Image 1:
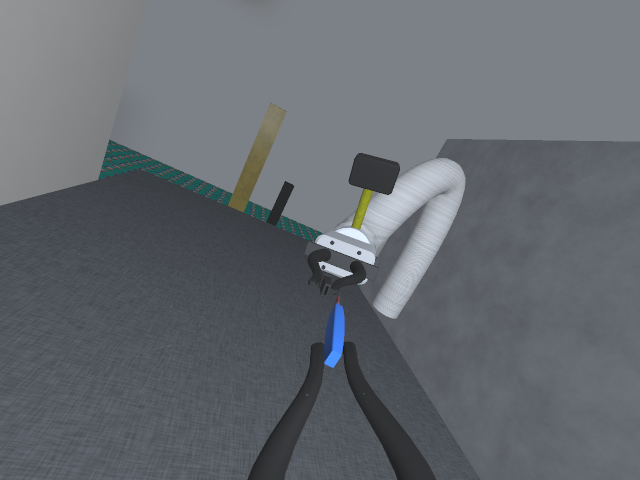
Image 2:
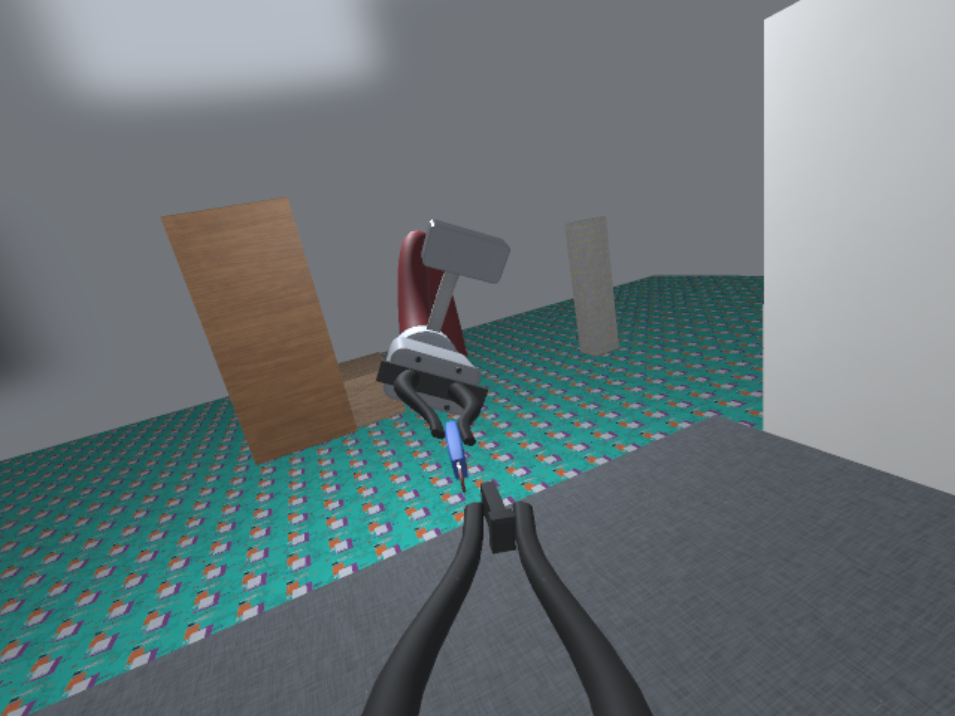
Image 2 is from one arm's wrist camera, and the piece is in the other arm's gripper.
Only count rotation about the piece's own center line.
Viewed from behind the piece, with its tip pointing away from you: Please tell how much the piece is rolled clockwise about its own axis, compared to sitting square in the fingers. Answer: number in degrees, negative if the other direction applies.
30
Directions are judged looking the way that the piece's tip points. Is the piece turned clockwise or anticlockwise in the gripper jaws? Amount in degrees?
clockwise, 30 deg
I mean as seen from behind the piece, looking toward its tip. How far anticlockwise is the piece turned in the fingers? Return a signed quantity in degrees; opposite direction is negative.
-30
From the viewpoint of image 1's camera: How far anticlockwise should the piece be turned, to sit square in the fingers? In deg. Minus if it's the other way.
30
